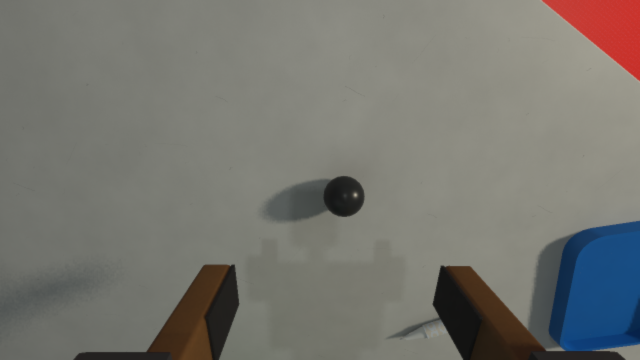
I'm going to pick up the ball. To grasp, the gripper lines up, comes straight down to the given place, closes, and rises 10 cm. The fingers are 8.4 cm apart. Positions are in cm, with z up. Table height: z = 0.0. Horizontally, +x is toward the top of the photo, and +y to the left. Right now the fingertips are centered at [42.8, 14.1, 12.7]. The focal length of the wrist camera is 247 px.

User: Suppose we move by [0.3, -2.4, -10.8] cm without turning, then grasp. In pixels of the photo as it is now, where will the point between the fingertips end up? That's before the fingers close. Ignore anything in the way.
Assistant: [356, 188]

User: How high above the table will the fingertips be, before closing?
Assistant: 2.0 cm

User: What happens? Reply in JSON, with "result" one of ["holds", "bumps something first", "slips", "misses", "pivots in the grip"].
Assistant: {"result": "holds"}

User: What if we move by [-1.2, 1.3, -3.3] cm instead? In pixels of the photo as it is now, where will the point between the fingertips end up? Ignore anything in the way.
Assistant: [310, 259]

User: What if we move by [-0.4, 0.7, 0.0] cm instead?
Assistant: [320, 291]
